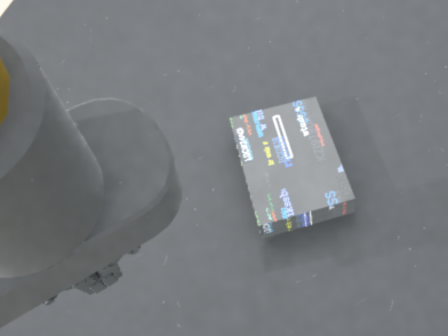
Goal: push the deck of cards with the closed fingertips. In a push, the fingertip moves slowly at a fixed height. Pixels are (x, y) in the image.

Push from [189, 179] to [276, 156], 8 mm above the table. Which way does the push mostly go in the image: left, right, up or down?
right

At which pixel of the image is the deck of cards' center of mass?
[290, 163]

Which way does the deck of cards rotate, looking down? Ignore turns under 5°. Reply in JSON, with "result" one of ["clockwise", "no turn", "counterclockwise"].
{"result": "clockwise"}
